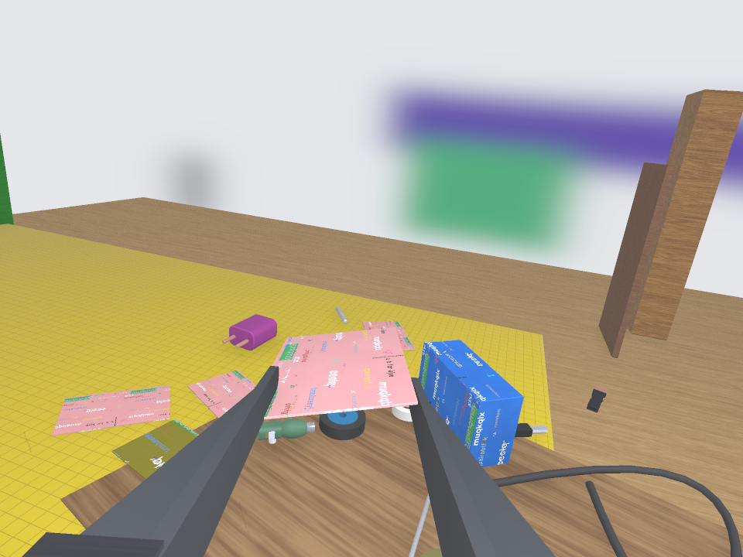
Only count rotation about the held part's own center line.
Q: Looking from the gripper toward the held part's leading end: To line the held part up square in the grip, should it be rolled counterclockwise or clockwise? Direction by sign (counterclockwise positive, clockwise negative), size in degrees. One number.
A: -10.7

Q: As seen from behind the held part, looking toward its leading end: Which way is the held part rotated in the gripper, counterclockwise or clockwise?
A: Counterclockwise

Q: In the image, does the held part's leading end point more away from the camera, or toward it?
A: Away

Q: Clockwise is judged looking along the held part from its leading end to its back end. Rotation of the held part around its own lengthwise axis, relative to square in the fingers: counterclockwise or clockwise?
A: Clockwise

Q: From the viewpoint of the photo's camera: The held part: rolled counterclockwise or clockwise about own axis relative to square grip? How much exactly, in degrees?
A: 10.7° counterclockwise
